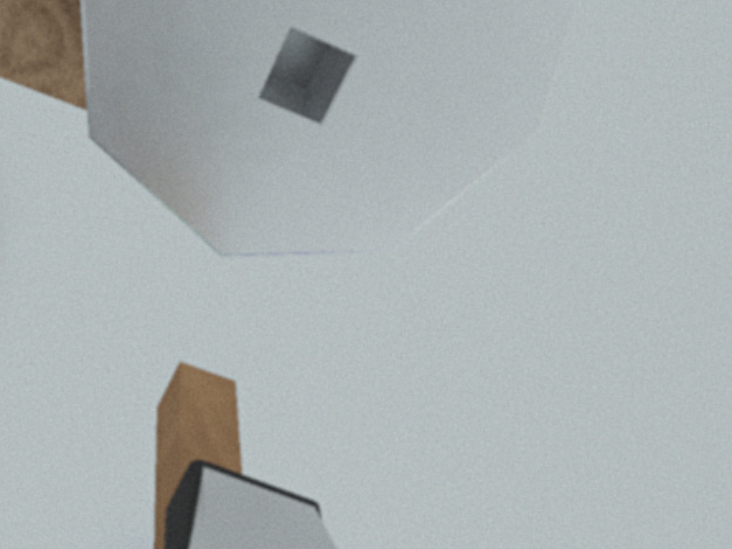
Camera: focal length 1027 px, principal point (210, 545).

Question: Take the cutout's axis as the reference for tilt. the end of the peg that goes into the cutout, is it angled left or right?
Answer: right
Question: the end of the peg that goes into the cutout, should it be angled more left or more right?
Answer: left
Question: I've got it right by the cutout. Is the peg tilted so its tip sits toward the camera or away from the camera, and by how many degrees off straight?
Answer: Tip away from the camera, 2.7°
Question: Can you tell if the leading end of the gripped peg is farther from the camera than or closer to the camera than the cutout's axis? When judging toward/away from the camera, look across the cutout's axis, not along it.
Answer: farther
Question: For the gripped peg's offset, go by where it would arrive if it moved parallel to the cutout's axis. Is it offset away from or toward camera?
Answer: Away
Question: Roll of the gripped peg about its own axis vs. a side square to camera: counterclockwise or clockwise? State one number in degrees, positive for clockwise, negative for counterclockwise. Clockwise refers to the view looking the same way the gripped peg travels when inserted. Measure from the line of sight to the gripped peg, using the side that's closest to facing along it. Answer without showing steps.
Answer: 24.5
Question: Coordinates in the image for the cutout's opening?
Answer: (306, 78)
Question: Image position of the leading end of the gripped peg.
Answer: (195, 394)
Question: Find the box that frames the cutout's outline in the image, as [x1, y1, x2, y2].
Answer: [258, 28, 355, 124]
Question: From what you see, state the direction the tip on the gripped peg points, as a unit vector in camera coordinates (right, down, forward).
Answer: [-0.02, -0.71, 0.71]
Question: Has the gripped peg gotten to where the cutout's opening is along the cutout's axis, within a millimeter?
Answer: no
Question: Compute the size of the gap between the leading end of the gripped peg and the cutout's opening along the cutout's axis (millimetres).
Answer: 16.9
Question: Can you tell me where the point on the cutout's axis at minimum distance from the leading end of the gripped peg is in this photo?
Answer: (331, 139)
